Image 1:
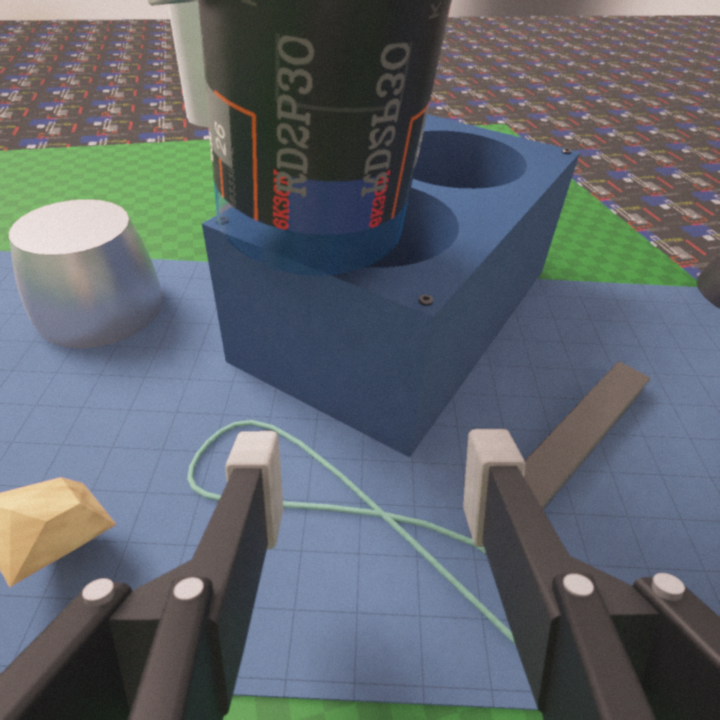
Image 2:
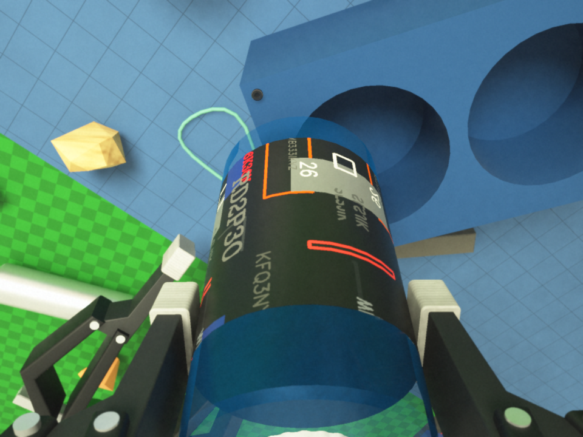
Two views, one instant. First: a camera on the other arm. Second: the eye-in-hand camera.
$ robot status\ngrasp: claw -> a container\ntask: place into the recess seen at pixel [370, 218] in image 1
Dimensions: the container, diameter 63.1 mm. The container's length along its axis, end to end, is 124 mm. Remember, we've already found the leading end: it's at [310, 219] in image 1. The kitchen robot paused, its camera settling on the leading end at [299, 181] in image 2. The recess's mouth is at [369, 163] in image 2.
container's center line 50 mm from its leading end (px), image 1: [321, 66]
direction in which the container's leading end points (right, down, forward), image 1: [-0.12, 0.66, 0.74]
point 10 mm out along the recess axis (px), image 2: [373, 174]
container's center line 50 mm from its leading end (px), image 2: [302, 269]
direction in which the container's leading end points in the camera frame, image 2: [-0.01, -0.66, 0.75]
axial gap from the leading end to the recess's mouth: 10.4 mm
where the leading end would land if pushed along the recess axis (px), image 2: [299, 169]
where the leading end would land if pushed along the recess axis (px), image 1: [311, 246]
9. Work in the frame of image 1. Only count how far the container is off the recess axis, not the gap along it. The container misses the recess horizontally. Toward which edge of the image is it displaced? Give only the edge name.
left
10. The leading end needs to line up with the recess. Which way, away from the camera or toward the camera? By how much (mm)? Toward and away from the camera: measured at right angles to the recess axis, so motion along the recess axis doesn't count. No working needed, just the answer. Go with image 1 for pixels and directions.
away, 21.4 mm
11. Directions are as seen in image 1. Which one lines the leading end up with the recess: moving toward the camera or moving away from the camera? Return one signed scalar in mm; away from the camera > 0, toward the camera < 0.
+21.4
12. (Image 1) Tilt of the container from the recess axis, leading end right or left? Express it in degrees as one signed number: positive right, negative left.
-5
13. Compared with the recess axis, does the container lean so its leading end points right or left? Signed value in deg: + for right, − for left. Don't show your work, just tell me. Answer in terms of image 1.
-5
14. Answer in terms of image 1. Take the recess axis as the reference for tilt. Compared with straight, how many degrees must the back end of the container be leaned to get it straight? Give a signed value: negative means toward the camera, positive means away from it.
+6°
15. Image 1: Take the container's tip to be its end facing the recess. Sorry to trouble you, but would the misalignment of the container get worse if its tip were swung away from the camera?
Yes
